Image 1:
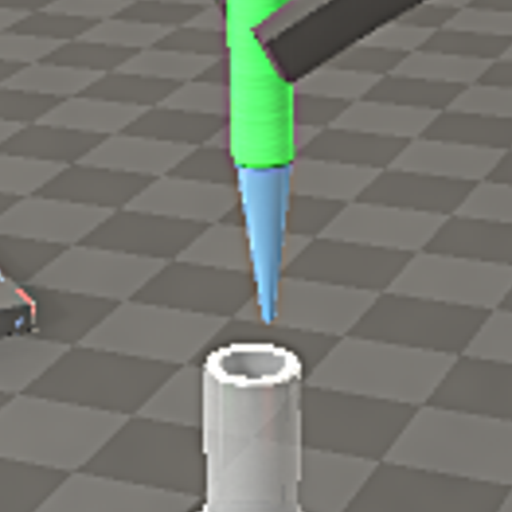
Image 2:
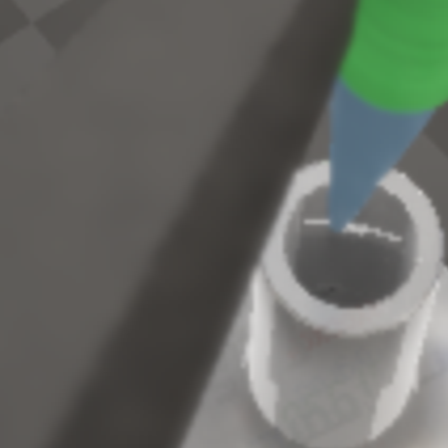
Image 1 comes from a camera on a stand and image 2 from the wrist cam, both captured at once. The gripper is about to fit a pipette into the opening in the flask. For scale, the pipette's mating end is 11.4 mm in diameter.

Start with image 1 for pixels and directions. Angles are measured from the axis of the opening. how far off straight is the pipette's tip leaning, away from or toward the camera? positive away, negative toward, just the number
-5°
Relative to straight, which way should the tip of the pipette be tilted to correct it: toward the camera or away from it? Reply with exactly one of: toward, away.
away
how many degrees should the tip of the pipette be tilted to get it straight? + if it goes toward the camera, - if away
-5°
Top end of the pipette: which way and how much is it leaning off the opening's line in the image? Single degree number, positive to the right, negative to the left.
-2°
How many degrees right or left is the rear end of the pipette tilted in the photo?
2° left.
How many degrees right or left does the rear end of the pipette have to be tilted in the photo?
2° right.
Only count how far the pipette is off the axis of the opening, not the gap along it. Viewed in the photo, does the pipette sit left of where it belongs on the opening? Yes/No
No
